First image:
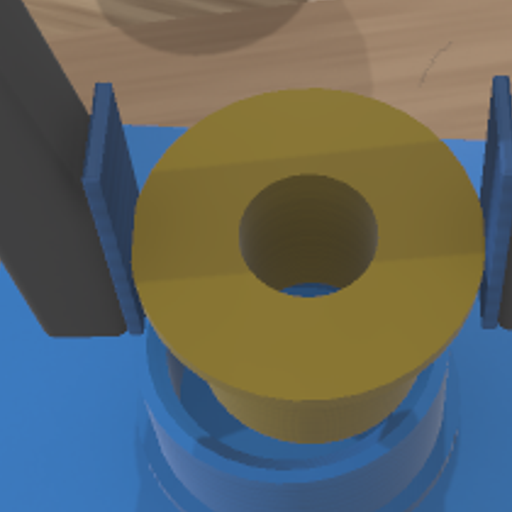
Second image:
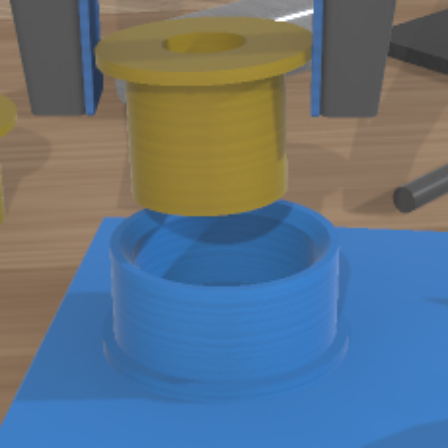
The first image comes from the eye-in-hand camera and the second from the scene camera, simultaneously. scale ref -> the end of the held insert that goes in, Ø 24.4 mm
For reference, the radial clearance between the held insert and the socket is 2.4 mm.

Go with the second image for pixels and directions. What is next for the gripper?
Swing the held insert's upper end 3.8° towards the camera, pivoting on its lower end. Shift the held insert 2.3 mm right and 4.1 mm towards the camera. Then guide it straight in.
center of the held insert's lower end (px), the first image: (311, 336)
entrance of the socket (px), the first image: (291, 333)
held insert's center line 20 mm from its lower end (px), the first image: (309, 249)
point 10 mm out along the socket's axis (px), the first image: (286, 289)
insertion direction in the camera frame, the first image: [0.01, 0.54, 0.84]
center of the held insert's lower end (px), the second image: (209, 189)
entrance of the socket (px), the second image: (224, 239)
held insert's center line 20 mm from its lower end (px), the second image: (204, 62)
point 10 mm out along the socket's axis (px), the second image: (224, 179)
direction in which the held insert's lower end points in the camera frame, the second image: [0.06, 0.87, 0.49]
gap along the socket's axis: 6.7 mm
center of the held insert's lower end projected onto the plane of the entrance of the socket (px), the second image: (209, 228)
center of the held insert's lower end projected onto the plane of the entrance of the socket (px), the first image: (314, 364)
